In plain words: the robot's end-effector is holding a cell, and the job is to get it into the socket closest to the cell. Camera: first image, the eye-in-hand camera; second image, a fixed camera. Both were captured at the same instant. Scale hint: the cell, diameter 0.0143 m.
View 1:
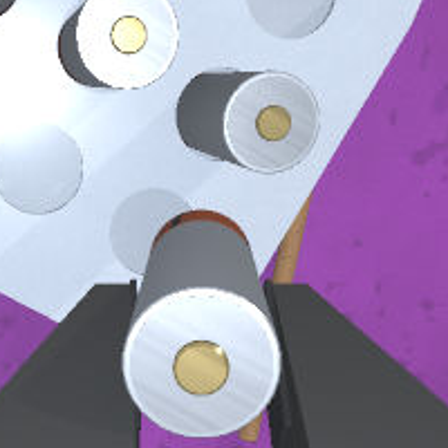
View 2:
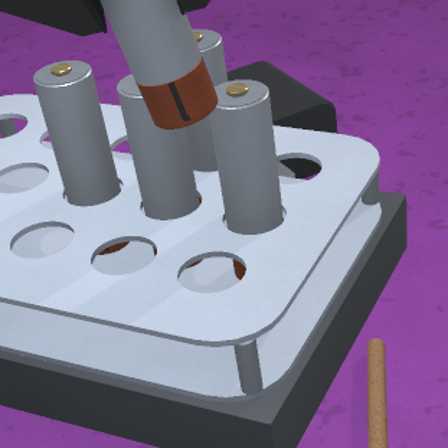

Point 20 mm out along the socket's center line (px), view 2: x=198, y=198
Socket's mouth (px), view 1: x=153, y=232
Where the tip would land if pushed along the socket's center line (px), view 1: x=156, y=219
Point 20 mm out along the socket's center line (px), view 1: x=172, y=252
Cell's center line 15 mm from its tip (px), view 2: x=159, y=45
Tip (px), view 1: x=200, y=260
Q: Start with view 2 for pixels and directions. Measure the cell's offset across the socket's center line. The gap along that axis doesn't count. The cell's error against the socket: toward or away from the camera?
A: Away
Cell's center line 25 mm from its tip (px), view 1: x=200, y=301
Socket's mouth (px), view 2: x=211, y=271
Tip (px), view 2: x=186, y=111
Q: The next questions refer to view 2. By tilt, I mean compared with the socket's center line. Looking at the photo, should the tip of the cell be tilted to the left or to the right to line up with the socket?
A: To the left.
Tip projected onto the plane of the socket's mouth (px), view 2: x=213, y=265
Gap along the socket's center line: 39.7 mm
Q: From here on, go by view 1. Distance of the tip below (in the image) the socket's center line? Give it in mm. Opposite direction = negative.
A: -2.4
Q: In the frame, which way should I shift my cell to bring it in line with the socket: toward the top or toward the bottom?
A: bottom
